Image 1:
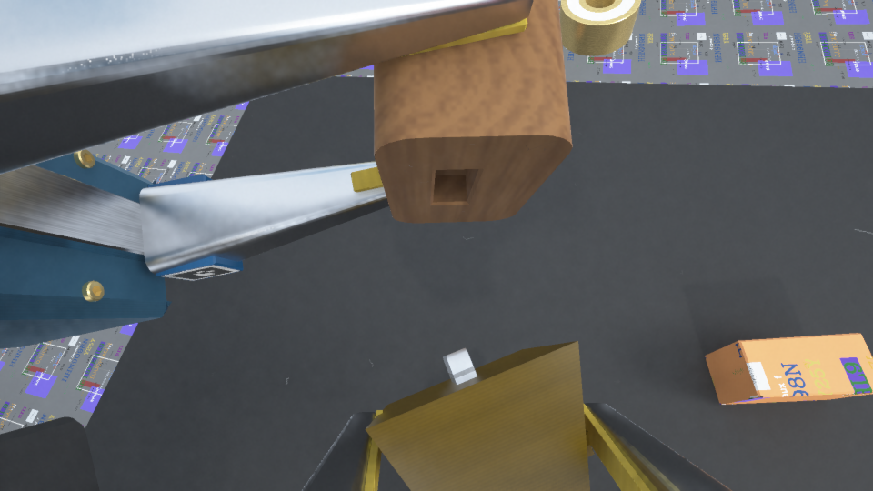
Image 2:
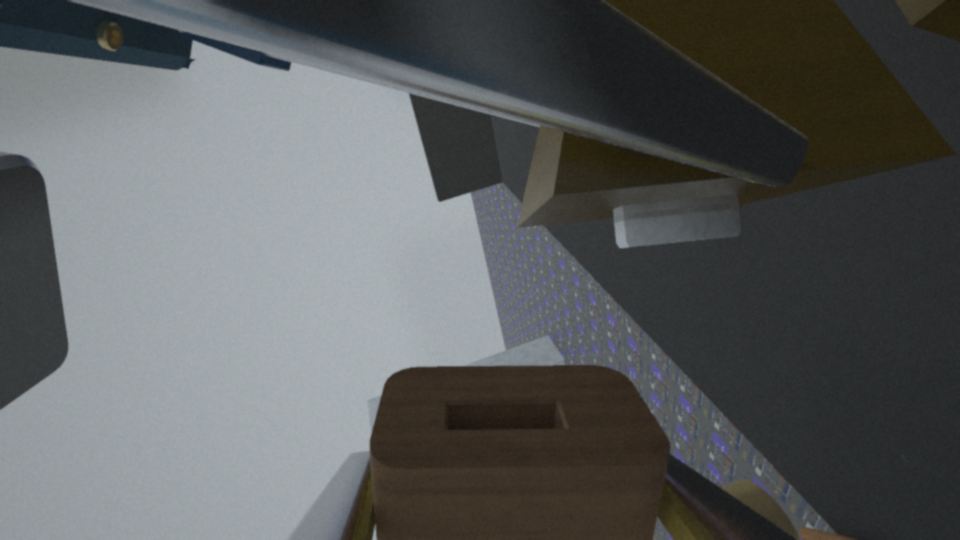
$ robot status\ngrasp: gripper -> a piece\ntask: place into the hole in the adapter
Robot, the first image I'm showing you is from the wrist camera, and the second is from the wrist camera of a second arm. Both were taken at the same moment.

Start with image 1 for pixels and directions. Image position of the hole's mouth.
[453, 189]
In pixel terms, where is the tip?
[453, 352]
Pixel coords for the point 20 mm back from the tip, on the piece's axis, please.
[485, 434]
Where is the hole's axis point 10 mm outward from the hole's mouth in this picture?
[455, 240]
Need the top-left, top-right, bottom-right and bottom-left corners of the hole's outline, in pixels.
[435, 171], [479, 170], [467, 203], [433, 204]
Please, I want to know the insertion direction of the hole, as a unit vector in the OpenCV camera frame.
[-0.03, -0.98, 0.17]
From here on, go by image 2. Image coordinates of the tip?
[677, 242]
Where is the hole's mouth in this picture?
[504, 413]
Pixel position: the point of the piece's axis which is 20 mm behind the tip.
[665, 121]
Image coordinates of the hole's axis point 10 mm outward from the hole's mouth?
[506, 367]
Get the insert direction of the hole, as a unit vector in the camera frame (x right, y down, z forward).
[-0.01, 0.94, 0.33]
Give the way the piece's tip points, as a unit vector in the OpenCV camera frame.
[0.10, 0.99, 0.01]
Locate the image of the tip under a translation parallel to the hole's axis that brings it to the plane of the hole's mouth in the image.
[648, 410]
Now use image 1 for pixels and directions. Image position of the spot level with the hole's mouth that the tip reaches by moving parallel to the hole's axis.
[447, 222]
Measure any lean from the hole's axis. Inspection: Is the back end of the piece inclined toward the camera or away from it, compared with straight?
The back end is inclined 5° toward the camera.
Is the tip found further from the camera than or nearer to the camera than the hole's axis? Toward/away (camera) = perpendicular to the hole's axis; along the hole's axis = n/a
Further
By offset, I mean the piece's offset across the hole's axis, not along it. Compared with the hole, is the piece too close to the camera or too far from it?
Too far
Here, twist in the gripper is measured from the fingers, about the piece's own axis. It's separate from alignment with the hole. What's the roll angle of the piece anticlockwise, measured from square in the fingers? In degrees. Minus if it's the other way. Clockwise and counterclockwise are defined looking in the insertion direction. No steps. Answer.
+1
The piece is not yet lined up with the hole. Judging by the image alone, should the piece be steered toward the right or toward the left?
Toward the right
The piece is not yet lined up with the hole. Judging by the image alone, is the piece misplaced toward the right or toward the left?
Toward the left
